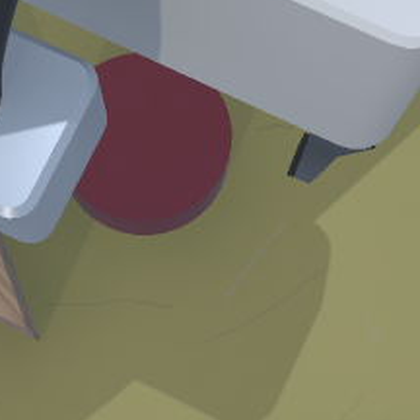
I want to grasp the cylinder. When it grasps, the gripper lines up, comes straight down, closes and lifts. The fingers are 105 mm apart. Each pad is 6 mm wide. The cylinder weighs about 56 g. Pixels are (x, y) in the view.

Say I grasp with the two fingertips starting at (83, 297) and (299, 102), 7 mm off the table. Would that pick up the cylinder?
No
